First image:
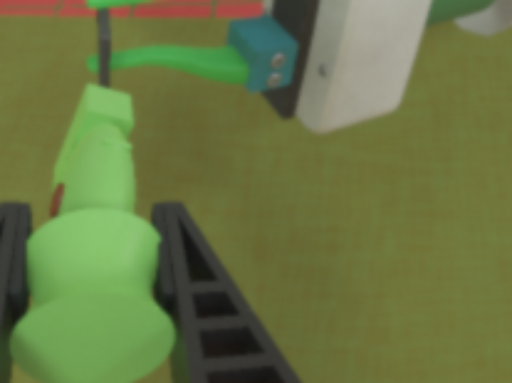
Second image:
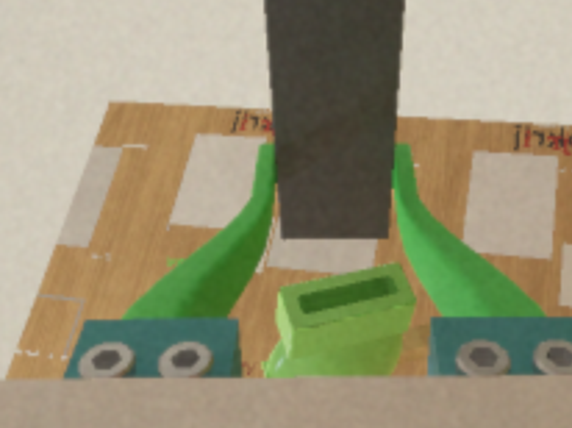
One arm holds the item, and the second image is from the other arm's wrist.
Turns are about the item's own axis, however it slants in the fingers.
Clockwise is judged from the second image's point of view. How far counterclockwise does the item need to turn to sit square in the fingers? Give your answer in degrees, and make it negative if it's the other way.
-18.3
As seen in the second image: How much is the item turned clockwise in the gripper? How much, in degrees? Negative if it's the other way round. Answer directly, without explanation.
-18.3
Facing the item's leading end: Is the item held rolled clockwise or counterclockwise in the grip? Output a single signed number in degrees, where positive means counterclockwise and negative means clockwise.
18.3
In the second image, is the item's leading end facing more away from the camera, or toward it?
Toward
